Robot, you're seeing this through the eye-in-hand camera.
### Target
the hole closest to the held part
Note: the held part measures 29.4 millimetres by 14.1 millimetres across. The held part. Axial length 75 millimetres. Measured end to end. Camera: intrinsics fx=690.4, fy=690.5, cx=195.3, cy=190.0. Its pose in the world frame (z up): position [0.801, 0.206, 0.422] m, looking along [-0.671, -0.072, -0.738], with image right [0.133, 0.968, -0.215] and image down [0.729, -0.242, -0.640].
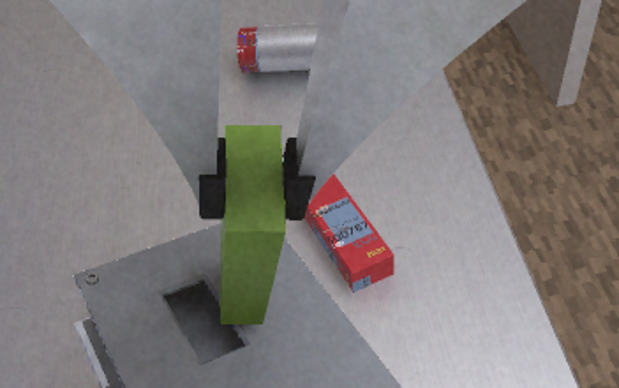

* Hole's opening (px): (202, 316)
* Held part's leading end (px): (240, 282)
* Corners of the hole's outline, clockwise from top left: (162, 292), (203, 276), (245, 342), (201, 361)
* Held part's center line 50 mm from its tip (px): (248, 220)
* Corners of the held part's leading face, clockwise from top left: (220, 242), (260, 242), (262, 324), (220, 324)
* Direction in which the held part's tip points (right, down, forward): [0.02, 0.46, 0.89]
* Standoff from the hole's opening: 12.1 mm
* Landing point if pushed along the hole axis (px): (239, 304)
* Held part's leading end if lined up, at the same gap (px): (202, 294)
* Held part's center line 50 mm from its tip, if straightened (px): (247, 172)
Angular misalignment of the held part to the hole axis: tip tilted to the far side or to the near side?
Far side
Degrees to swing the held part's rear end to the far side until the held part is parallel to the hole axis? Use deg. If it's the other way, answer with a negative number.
19.4
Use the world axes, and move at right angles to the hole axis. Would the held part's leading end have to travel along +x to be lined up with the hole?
Yes
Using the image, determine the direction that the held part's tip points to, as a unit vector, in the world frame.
[-0.26, -0.16, -0.95]
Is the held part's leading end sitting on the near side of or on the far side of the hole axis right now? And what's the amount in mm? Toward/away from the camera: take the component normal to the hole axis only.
Far side, 5.9 mm
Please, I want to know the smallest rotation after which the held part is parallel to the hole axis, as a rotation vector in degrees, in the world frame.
[-3, -19, 4]
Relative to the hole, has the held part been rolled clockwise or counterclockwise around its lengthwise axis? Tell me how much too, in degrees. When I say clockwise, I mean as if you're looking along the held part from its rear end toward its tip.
Clockwise, 26.8 degrees
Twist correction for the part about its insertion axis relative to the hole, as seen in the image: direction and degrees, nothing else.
counterclockwise 26.8°
